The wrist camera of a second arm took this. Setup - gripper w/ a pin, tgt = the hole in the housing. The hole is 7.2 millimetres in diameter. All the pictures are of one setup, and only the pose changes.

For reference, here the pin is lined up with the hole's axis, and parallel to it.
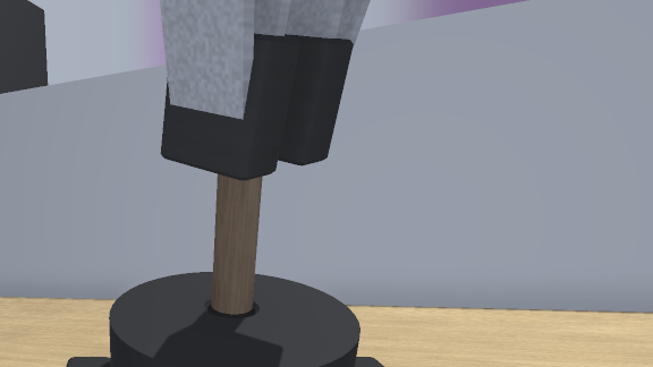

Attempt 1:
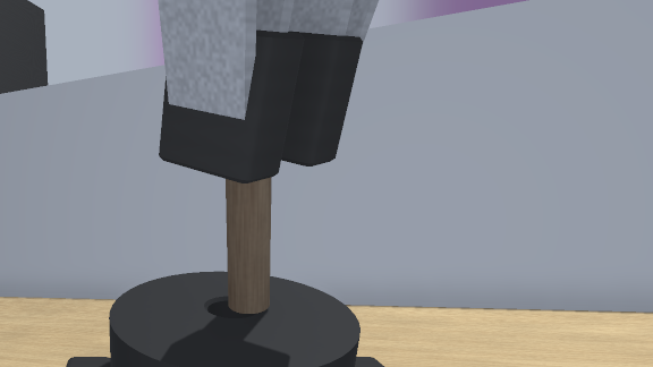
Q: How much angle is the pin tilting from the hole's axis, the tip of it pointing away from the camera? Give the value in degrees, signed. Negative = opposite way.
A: 5.2

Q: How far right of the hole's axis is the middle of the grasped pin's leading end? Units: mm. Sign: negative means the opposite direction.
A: 2.5

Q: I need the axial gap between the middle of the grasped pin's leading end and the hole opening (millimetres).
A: 0.5 mm

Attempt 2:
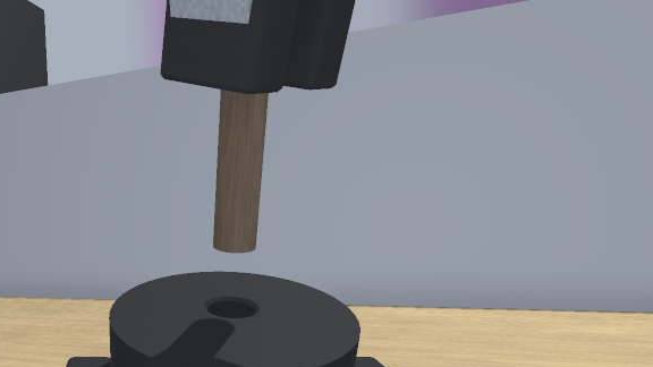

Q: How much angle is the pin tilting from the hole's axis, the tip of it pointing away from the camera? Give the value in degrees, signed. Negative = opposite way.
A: 0.0

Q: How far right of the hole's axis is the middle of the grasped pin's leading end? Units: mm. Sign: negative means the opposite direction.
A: -0.2

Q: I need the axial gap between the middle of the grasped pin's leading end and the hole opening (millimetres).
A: 9.5 mm

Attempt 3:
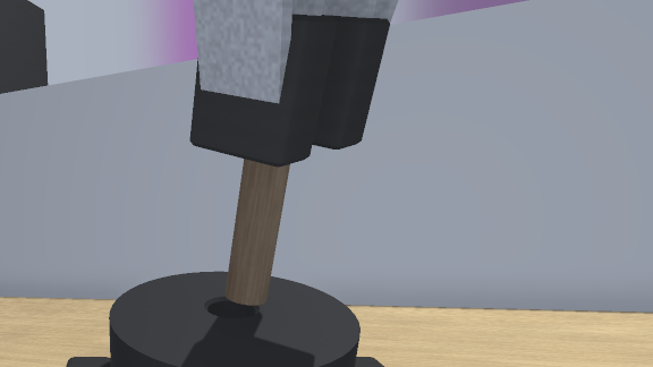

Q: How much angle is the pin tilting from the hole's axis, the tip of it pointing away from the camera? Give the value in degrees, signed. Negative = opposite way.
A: -1.4

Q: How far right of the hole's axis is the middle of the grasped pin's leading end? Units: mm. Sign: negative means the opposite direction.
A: 1.9

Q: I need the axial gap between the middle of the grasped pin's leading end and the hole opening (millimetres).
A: 2.2 mm

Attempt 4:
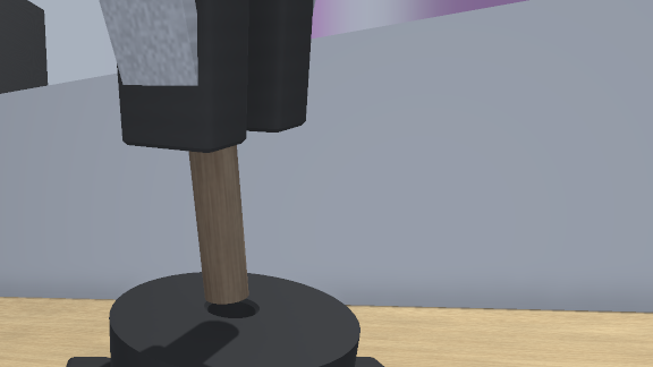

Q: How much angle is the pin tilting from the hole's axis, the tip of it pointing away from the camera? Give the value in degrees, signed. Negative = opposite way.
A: -0.8

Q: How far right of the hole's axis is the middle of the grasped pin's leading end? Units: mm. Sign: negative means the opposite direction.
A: -0.8

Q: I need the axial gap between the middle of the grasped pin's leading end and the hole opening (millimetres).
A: 3.9 mm

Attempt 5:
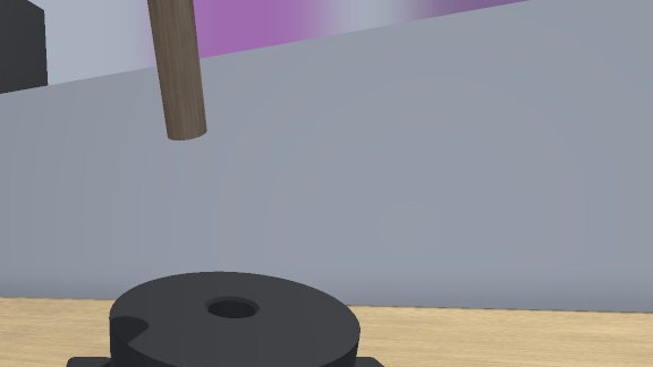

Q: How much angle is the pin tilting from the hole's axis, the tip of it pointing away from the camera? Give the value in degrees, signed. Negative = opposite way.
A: 11.6

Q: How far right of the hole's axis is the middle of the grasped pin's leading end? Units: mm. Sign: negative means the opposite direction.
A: -7.7

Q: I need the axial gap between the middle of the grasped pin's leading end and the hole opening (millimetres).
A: 23.9 mm

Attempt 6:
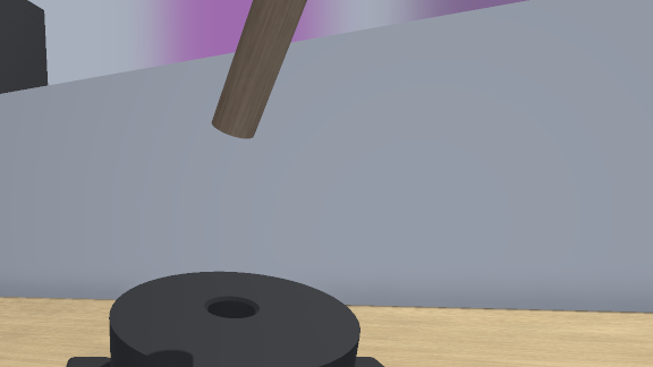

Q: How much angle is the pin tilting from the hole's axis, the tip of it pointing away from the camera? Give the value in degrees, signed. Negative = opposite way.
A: 11.6

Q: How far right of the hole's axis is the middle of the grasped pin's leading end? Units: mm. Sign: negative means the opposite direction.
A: -1.3

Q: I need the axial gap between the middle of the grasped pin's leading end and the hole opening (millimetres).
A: 25.4 mm

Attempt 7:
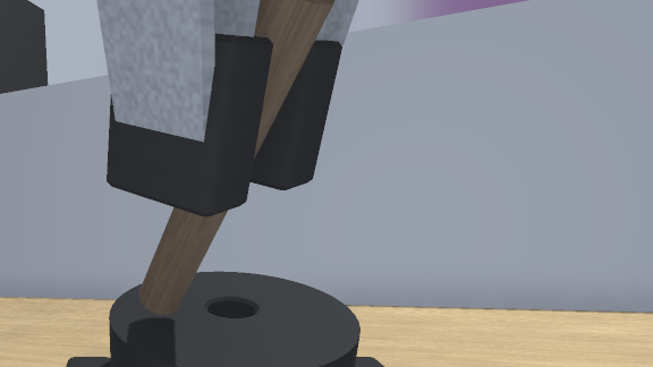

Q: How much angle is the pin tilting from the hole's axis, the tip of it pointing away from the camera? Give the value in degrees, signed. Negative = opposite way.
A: 24.4

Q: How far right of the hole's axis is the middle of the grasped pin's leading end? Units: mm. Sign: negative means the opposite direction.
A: -10.6

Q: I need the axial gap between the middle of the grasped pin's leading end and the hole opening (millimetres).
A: 3.0 mm
